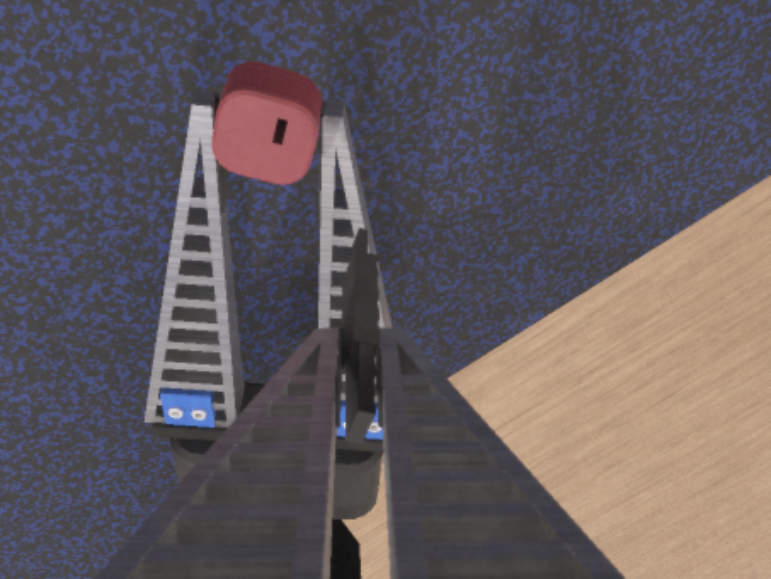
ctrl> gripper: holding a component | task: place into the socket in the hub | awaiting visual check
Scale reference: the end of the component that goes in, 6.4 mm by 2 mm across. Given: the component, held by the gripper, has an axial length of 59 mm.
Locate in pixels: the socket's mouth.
[280, 131]

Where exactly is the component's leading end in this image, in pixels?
[359, 238]

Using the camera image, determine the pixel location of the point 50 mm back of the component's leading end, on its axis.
[360, 394]

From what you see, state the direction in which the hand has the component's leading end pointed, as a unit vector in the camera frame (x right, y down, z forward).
[-0.02, -0.72, 0.70]

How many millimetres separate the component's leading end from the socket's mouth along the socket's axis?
23.3 mm

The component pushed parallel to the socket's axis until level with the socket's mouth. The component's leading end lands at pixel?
[362, 184]

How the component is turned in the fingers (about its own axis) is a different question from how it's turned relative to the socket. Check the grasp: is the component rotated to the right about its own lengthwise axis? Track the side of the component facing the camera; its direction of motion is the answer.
Yes

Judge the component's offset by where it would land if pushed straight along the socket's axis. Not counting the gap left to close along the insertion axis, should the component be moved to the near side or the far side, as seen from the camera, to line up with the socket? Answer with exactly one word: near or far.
near

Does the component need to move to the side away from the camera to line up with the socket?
No

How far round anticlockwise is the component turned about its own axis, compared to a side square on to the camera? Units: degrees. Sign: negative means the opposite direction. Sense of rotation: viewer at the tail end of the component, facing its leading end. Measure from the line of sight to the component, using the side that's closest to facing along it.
-17

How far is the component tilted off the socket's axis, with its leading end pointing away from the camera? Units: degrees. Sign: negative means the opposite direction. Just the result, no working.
-1

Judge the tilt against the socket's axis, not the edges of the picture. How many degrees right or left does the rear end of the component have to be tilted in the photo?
2° left.

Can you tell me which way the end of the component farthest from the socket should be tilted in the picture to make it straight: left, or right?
Left

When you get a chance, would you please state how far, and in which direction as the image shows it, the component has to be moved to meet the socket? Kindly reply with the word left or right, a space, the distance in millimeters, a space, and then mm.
left 21.7 mm

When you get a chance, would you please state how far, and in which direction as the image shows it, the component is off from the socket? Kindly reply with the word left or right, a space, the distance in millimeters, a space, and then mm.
right 21.7 mm
